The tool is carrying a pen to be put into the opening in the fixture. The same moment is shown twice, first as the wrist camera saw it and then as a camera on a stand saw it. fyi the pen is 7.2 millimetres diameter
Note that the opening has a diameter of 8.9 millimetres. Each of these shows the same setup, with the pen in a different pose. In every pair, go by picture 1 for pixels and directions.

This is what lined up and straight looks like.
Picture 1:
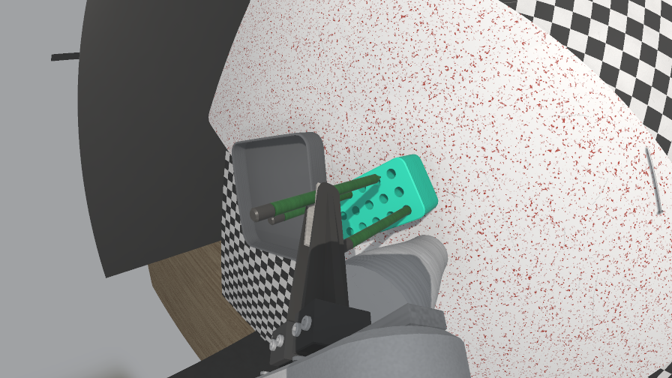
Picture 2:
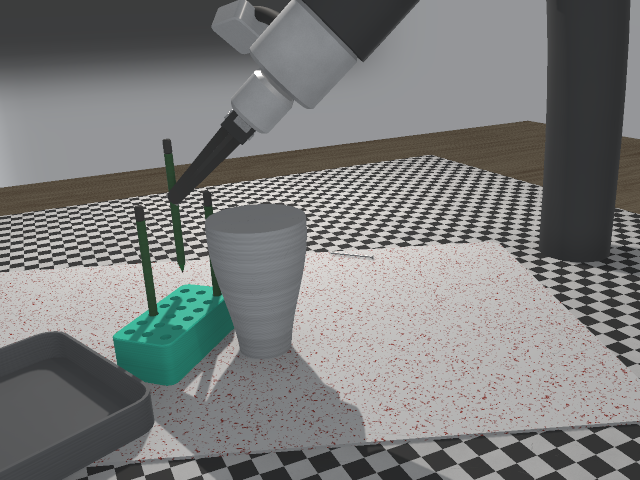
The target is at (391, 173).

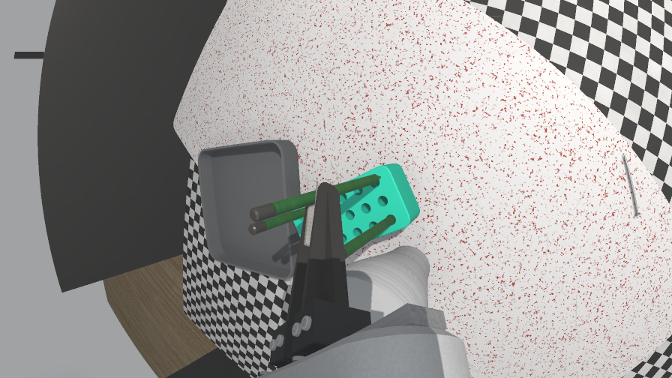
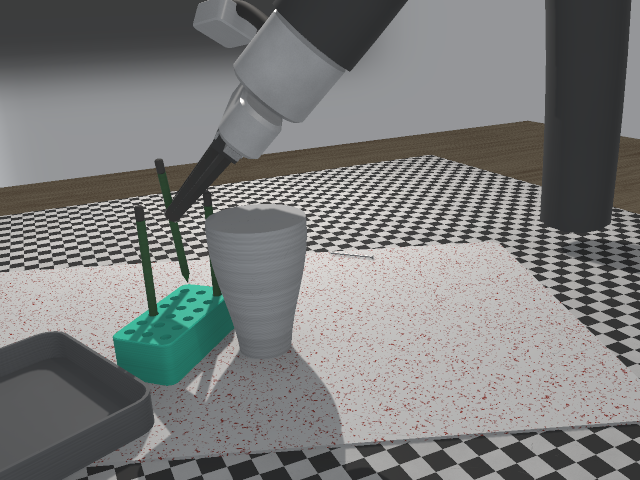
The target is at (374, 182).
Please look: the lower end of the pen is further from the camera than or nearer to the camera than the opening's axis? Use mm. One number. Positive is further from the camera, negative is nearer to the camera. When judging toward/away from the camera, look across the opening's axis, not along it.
-8.3

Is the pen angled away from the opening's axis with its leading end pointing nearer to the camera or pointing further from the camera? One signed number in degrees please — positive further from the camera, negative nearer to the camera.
-9.4

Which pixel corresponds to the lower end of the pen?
(380, 176)

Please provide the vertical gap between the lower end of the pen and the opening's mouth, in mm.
4.5

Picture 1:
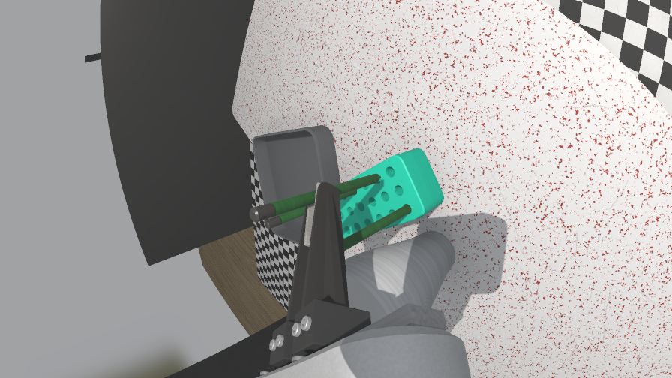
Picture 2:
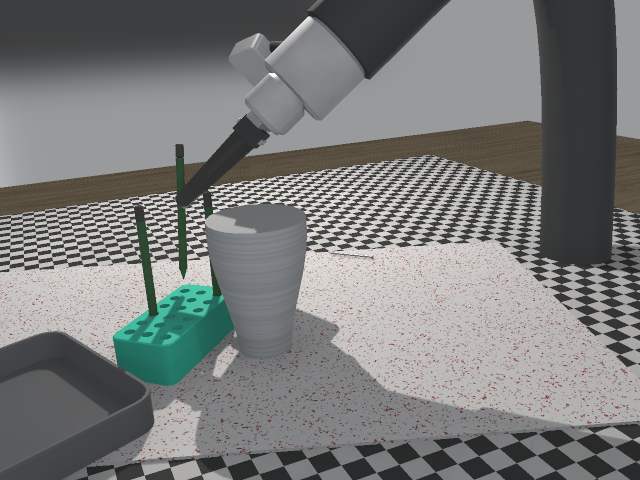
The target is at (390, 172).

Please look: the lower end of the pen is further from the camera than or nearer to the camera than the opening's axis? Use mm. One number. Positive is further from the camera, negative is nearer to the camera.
1.0

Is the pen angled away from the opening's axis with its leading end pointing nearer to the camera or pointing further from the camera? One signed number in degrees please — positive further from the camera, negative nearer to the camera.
11.0

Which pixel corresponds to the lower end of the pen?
(380, 176)

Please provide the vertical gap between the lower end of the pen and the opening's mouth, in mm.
11.9
